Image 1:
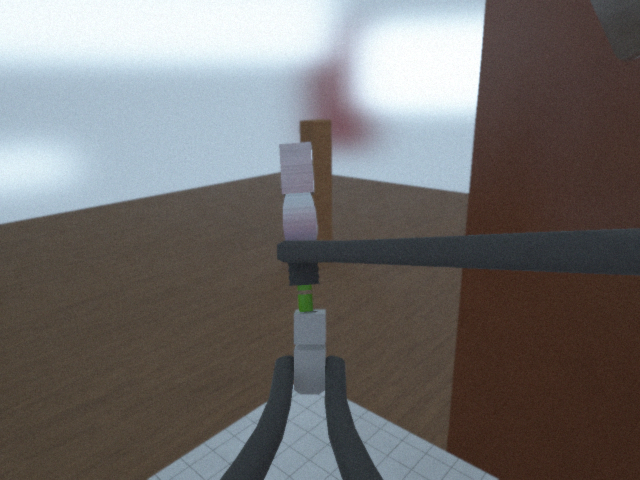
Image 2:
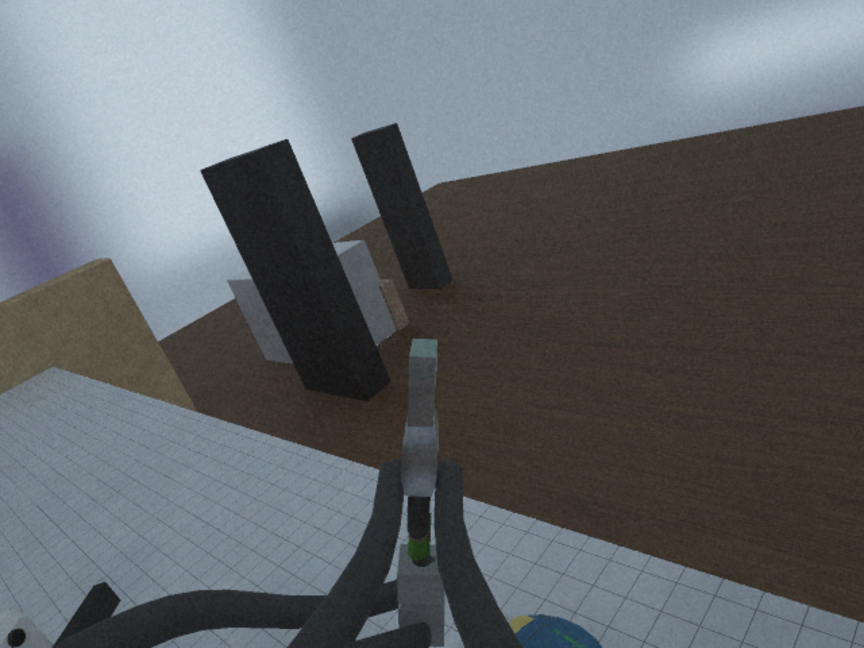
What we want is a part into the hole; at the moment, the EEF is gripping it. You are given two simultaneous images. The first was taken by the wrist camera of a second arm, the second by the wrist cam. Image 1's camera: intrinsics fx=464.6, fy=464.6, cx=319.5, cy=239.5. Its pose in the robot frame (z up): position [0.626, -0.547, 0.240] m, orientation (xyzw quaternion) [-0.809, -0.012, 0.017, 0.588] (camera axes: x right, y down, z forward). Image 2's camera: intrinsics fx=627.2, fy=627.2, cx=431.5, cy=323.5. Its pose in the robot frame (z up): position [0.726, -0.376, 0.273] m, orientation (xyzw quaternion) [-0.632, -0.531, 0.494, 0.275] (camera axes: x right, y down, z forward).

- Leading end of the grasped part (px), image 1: (306, 311)
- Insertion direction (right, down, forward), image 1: [0.00, 1.00, -0.02]
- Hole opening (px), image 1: (310, 311)
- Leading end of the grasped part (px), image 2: (417, 554)
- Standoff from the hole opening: 0.0003 m
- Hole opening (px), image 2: (421, 559)
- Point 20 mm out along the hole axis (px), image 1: (310, 246)
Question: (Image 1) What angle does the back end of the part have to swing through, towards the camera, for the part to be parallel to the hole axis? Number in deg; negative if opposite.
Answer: 2
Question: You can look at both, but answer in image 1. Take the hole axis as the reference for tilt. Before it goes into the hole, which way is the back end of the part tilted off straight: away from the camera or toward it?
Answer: The back end is tilted 2° away from the camera.
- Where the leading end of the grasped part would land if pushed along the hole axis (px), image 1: (306, 312)
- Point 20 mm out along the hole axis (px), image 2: (421, 487)
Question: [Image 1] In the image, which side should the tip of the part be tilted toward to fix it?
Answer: Left
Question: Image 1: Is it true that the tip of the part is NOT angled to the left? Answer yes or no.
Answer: yes
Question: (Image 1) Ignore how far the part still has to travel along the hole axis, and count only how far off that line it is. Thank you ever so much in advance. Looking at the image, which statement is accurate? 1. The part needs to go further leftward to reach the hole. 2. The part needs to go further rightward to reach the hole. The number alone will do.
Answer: 2
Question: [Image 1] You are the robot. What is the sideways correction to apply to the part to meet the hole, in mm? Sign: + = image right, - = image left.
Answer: +1.3 mm
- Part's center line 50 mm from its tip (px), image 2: (423, 352)
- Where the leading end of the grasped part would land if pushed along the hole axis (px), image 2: (417, 555)
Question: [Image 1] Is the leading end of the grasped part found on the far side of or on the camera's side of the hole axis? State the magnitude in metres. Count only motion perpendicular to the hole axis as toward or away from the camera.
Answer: Camera's side, 0.0011 m
